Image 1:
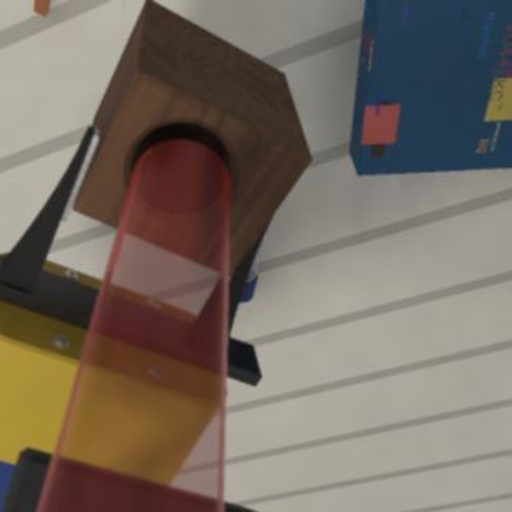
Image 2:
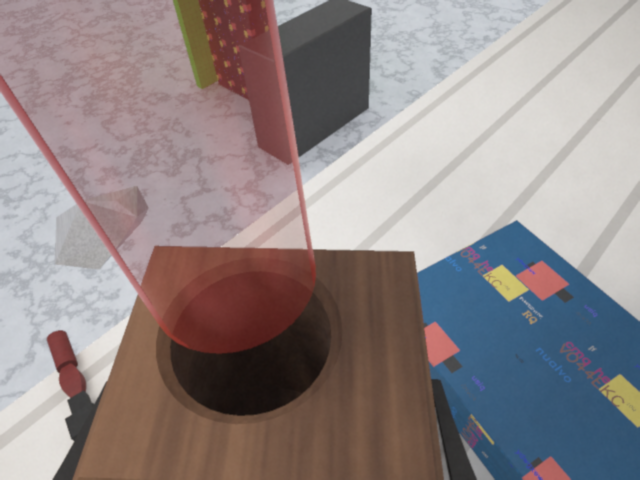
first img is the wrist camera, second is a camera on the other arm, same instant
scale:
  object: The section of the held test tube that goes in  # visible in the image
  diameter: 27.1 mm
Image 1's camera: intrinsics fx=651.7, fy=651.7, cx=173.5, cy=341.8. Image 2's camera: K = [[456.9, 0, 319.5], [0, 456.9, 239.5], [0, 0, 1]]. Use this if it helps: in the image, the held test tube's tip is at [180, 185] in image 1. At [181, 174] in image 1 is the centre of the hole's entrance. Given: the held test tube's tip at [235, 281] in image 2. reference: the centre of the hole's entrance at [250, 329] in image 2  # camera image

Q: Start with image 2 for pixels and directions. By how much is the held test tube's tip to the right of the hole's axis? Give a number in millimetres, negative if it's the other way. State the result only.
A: -0.4
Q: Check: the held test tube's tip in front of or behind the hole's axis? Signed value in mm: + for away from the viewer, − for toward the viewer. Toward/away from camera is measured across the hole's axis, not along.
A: 2.7
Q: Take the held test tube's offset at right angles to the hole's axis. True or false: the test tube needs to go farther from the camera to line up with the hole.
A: False
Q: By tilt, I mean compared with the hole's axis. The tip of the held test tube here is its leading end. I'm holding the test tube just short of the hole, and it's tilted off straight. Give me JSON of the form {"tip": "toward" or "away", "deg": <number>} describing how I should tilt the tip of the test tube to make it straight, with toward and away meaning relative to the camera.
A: {"tip": "away", "deg": 2.2}
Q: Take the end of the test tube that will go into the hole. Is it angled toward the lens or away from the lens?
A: Toward the lens
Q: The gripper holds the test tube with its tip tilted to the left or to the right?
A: The tip is tilted to the right.
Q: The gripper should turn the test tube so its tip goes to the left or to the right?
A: So the tip goes to the left.
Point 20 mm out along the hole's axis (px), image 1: [181, 210]
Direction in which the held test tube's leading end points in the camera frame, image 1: [0.08, -0.64, 0.77]
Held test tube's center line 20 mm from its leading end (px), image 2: [201, 193]
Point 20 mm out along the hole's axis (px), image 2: [233, 262]
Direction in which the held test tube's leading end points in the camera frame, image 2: [0.09, 0.66, 0.75]
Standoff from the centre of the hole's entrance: 11.7 mm
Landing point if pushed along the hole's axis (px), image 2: [244, 318]
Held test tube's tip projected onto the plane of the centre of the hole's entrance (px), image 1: [180, 165]
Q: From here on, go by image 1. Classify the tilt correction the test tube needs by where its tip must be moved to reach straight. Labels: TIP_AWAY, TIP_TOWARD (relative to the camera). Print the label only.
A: TIP_TOWARD
